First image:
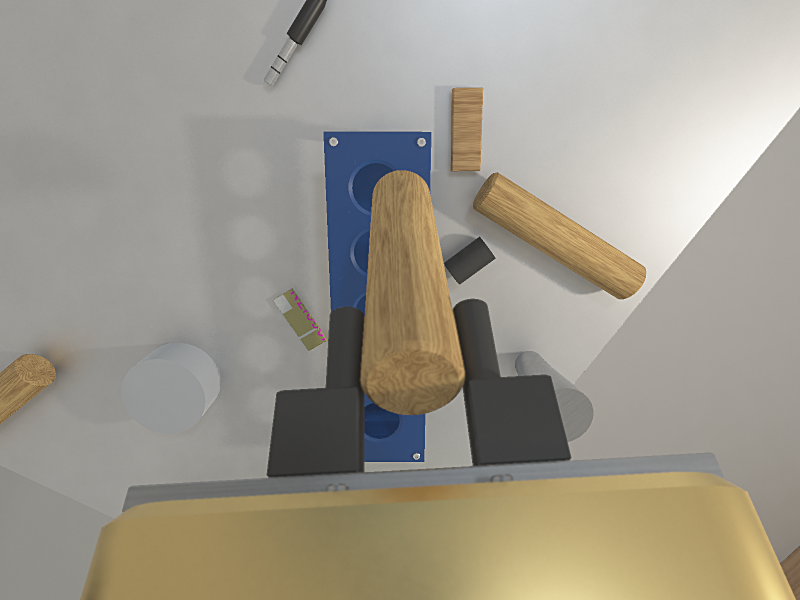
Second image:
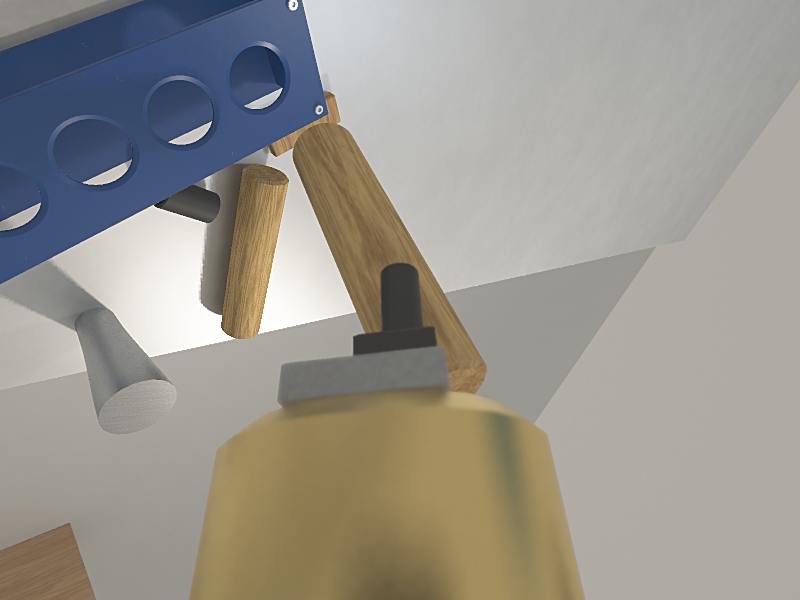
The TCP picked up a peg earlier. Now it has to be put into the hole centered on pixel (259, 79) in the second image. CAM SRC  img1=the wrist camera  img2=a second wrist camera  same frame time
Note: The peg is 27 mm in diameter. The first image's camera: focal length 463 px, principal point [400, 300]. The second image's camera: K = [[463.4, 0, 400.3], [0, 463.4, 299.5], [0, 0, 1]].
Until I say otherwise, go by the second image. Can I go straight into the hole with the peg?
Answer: Not yet. Tilt the peg's back end 16° toward the top of the picture and 10° away from the viewer, pivoting on its tip. Shift the peg 9.2 mm toward the top of the picture and 10.5 mm toward the viewer. Then slide it straight in.
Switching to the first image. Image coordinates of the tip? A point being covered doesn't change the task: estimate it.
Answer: [401, 197]
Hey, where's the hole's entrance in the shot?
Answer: [376, 188]
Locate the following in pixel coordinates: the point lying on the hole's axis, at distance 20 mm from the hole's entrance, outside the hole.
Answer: [374, 190]
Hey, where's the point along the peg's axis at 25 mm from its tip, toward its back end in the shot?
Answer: [402, 220]
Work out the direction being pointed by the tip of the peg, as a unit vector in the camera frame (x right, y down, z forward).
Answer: [-0.02, -0.58, 0.81]
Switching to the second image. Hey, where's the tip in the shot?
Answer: [323, 150]
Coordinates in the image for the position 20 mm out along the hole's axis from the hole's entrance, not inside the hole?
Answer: [282, 95]
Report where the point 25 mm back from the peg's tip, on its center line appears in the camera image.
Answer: [341, 186]
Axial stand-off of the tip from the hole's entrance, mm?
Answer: 47.8 mm
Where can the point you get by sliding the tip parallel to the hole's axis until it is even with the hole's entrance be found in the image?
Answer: [267, 109]
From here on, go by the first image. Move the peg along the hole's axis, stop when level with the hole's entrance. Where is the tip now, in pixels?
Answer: [400, 190]
